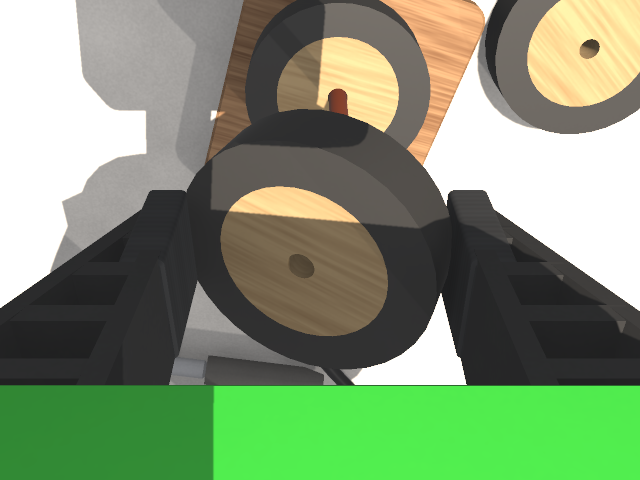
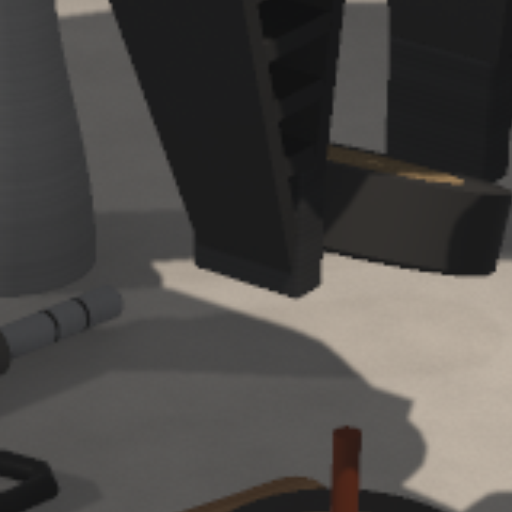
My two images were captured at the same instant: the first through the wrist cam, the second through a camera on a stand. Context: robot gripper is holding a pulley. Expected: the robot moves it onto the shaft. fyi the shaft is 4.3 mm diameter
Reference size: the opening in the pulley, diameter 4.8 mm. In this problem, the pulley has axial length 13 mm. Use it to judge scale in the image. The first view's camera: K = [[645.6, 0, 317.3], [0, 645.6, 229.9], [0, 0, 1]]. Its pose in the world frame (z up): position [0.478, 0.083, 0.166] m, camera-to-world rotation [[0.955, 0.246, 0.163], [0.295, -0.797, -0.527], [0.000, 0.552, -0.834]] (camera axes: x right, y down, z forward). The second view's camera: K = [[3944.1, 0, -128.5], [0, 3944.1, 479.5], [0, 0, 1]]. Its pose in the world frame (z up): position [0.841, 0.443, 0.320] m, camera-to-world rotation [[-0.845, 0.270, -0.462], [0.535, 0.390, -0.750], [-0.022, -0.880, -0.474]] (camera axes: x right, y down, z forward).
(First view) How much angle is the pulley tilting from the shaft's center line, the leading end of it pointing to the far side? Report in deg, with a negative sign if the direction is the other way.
0

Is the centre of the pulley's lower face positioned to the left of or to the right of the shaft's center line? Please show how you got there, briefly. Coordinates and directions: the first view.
Leading end at [328, 225], shaft at [340, 136]
Gap along the axis ≈ 30.0 mm
Pushed straight on, it lands at [326, 149]
Its miss has a component of 14.3 px left
Scale that way ≈ 4.66 px/mm
Offset = 14.3 / 4.66 = 3.1 mm
So: left

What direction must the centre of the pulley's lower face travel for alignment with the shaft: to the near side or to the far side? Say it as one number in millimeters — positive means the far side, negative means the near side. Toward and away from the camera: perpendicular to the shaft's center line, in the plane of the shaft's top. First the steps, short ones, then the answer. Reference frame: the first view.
The first view: leading end at [328, 225], shaft at [340, 136]
The second view: leading end at [347, 242], shaft at [347, 432]
Let g be the gap along the axis, d the offset away from the first view's camera, and s the offset to the right in the first view
s ≈ -3.1 mm
In the first view it looks 15.4 mm out along the axis: 0.43 g + 0.9 d + 0.02 s = 15.4
In the second view it looks 28.5 mm out along the axis: 0.89 g + 0.23 d - 0.4 s = 28.5
Solving: g = 29.9 mm, d = 2.9 mm
So: -2.9

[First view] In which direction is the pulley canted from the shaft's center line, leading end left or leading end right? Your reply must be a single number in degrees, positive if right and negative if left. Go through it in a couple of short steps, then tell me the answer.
Leading end at [328, 225]
10 mm back along its center line: [306, 257]
If it were straight, that would be at [329, 258]
The difference has a component of 22.6 px left
At about 6.06 px/mm, that's 22.6 / 6.06 = 3.7 mm
Its rear end leans asin(3.7 / 10) = 22° that way, so its leading end points right
So: +22
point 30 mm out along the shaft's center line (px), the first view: [345, 210]
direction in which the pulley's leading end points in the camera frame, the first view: [0.37, -0.53, 0.76]
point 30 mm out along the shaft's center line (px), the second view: [354, 254]
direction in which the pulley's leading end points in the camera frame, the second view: [-0.20, 0.96, 0.18]
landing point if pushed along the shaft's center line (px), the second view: [341, 420]

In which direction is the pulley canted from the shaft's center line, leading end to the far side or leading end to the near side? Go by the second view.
near side
